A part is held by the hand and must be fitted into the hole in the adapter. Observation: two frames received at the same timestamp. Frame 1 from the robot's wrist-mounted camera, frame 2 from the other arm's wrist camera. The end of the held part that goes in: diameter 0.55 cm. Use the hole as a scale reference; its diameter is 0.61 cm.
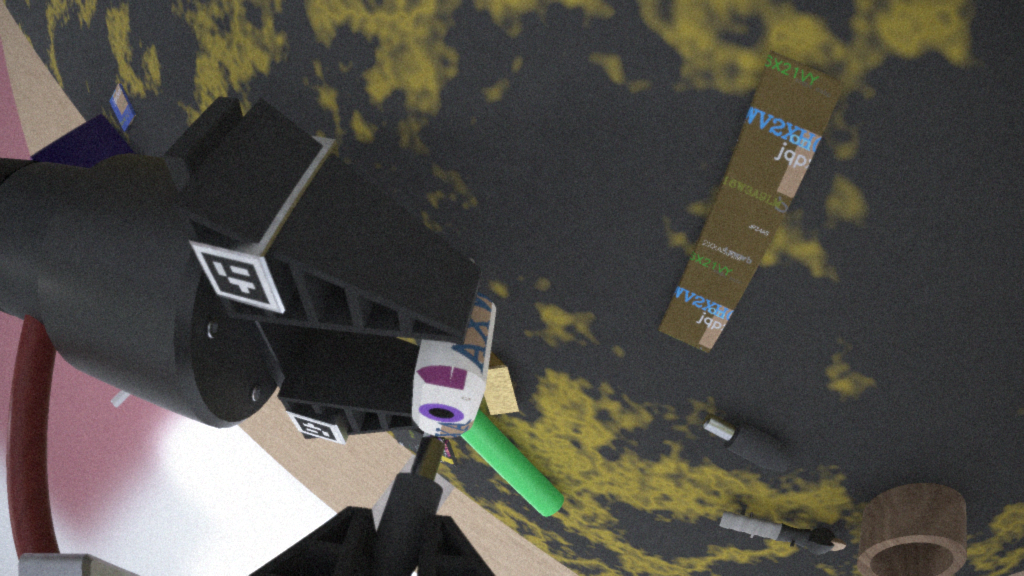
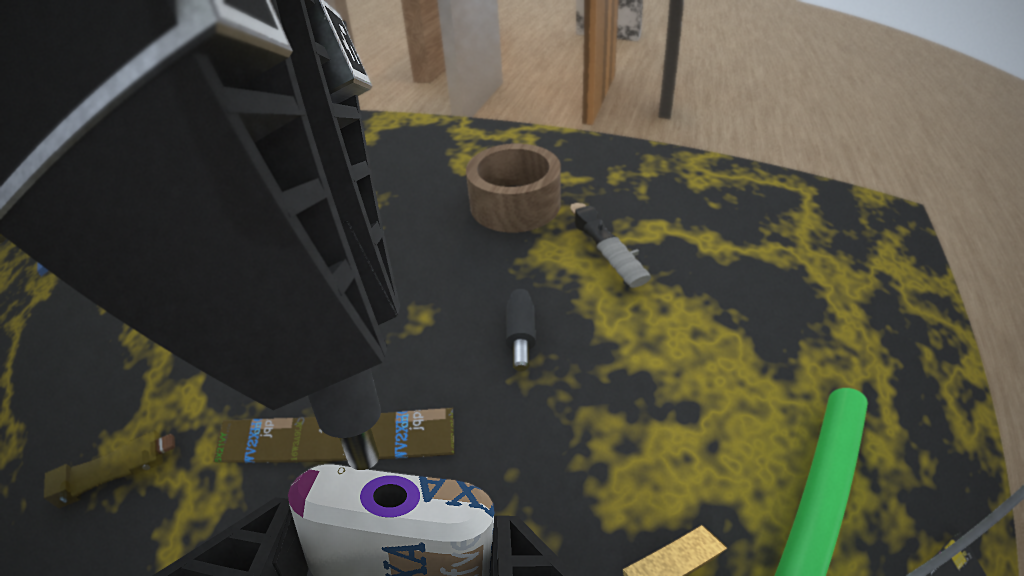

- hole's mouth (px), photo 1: [441, 413]
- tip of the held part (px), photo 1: [434, 439]
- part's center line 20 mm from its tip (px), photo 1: [406, 522]
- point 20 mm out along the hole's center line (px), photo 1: [427, 495]
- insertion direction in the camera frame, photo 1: [0.09, -0.80, 0.59]
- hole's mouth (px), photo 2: [390, 495]
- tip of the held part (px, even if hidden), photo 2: [364, 461]
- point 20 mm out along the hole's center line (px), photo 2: [381, 405]
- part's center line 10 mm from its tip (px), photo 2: [350, 419]
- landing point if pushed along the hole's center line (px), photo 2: [369, 494]
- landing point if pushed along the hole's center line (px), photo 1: [440, 406]

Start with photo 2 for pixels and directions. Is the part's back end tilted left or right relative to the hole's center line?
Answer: left

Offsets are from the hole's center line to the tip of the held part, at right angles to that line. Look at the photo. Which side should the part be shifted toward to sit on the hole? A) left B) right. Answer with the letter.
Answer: B

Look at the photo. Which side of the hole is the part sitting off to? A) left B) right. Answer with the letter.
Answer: A

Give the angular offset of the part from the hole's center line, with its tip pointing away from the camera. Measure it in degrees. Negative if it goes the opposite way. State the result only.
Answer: 6

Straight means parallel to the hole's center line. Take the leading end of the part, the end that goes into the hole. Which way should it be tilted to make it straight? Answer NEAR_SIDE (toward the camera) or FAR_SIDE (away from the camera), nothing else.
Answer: NEAR_SIDE
